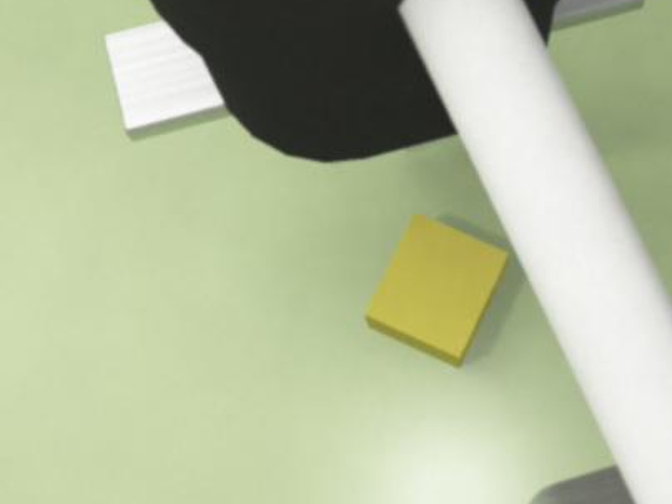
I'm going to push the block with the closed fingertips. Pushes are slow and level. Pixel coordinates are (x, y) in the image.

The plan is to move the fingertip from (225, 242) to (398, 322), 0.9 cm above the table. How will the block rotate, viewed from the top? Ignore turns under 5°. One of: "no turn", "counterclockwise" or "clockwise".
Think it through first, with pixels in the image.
In the image, it goes mostly right.
The center of mass is at (437, 291).
The push's line passes below the center of mass.
Pushing right, below the center of mass, turns it counterclockwise.
Answer: counterclockwise
